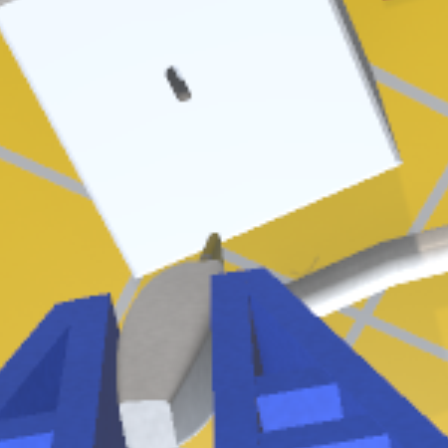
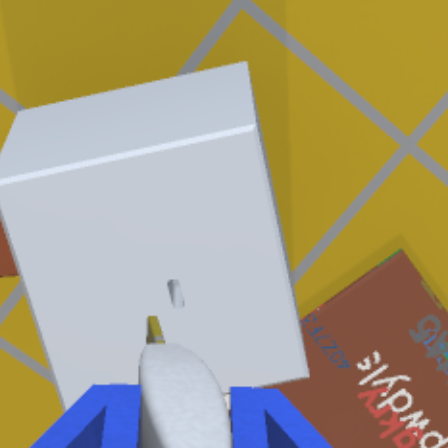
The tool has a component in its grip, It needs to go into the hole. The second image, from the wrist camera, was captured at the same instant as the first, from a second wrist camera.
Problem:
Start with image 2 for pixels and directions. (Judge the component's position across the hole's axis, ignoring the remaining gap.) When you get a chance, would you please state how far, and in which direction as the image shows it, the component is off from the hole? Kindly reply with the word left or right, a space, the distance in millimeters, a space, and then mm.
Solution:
left 2.7 mm
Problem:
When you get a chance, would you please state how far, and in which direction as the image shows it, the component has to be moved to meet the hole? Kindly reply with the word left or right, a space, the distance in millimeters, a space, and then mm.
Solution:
right 2.7 mm
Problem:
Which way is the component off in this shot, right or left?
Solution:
It's off to the left.
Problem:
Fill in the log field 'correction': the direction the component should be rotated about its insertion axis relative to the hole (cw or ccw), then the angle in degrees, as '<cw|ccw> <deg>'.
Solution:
ccw 17
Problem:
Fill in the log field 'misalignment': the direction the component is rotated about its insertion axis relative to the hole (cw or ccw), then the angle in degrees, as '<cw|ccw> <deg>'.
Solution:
cw 17
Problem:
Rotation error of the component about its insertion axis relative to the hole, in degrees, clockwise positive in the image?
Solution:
+17
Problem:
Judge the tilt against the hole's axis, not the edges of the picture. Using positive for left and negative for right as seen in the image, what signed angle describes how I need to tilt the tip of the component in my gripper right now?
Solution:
-9°
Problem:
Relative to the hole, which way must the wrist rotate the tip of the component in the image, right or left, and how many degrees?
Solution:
Right, 9 degrees
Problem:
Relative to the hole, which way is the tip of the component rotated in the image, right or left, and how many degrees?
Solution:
Left, 9 degrees
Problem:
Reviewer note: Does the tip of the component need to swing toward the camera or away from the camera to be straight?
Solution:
The tip needs to swing 3° away from the camera.
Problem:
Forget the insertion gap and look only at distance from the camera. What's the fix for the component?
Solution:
Move it away from the camera.
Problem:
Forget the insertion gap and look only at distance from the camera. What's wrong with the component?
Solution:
Too close to the camera.
